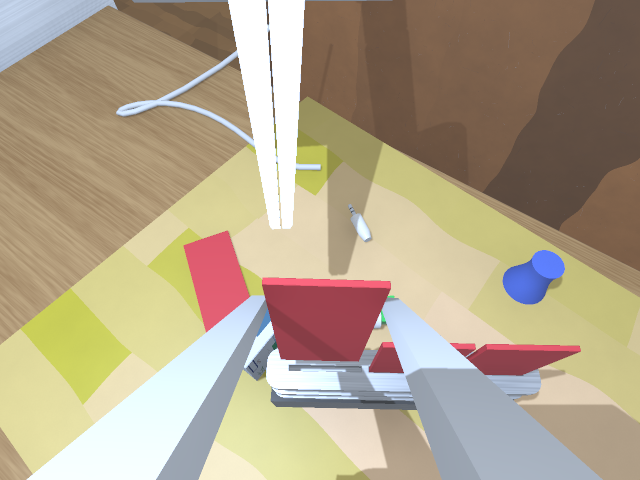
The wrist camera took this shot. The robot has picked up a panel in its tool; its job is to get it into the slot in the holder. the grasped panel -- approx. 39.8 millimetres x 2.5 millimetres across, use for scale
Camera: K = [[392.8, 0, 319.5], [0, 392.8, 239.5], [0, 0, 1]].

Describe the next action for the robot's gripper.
Move the panel 3 mm right and 1 mm down in the image. Then push it straight in.
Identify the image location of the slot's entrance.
(325,368)
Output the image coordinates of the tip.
(319,358)
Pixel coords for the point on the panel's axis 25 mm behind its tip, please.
(321,344)
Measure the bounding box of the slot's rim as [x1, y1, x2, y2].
[288, 364, 361, 372]
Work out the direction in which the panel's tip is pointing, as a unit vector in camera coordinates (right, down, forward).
[-0.02, 0.51, 0.86]
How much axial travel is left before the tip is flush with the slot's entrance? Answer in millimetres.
Unclear when looking along the axis: about 2 to 26 mm. A side view would settle it.
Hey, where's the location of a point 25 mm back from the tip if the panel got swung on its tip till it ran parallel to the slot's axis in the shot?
(319,346)
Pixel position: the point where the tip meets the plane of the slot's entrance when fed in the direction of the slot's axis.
(320,366)
